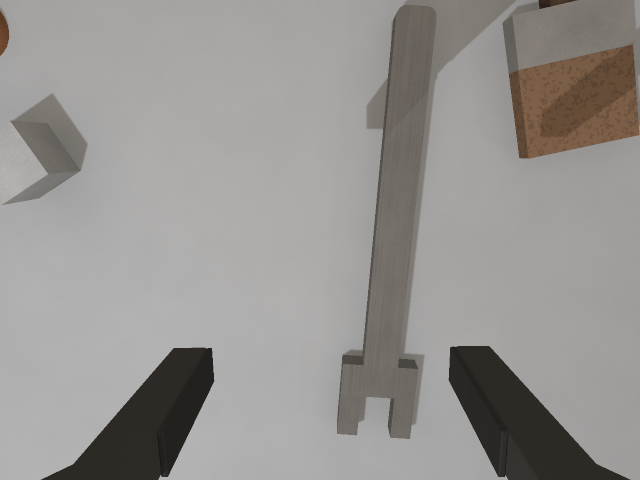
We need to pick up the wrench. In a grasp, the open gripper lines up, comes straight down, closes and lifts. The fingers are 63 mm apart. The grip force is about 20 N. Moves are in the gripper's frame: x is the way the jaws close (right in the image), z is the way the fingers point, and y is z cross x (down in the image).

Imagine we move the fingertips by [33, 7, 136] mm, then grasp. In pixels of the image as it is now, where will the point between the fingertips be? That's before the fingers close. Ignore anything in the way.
[387, 260]

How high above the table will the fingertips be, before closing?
7 mm

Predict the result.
It's held firmly, and lifts cleanly.
